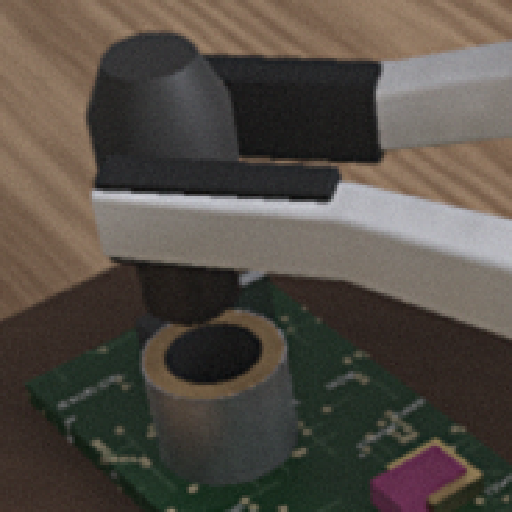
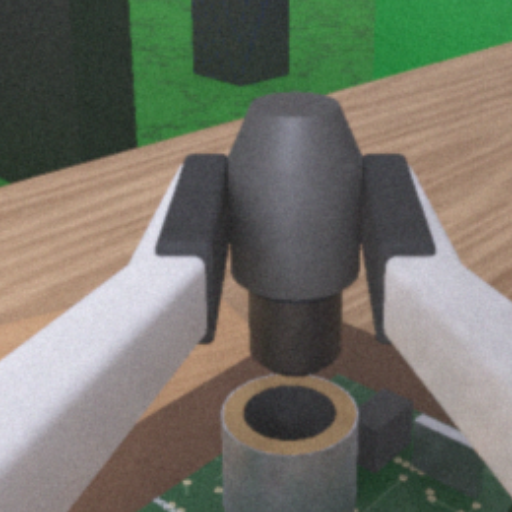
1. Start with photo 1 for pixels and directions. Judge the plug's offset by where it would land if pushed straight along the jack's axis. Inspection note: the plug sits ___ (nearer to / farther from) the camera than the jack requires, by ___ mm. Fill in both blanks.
Farther from, 1.4 mm

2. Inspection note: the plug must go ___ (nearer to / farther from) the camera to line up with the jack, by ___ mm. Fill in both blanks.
Nearer to, 1.4 mm

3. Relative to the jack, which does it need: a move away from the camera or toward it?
toward

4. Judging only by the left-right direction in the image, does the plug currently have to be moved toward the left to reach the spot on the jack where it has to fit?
No
